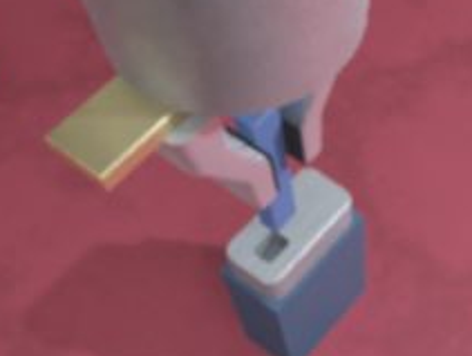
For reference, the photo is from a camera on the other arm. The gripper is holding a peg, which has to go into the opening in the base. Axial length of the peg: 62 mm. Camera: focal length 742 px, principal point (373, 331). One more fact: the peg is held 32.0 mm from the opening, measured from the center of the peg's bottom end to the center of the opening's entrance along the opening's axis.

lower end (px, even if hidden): (278, 217)
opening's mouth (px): (271, 246)
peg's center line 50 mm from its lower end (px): (260, 133)
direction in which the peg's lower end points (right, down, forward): [0.00, 0.40, 0.92]
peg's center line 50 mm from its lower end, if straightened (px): (260, 133)
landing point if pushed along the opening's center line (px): (287, 258)
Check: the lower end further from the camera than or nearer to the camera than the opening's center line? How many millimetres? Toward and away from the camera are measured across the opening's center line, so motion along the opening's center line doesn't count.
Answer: nearer, 7.3 mm
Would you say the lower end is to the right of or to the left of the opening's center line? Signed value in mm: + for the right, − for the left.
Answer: 5.5
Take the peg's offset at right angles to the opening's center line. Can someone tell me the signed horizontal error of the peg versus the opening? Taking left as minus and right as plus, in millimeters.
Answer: +5.5 mm
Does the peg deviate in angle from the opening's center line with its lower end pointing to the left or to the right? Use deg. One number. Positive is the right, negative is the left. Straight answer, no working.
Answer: 0.0
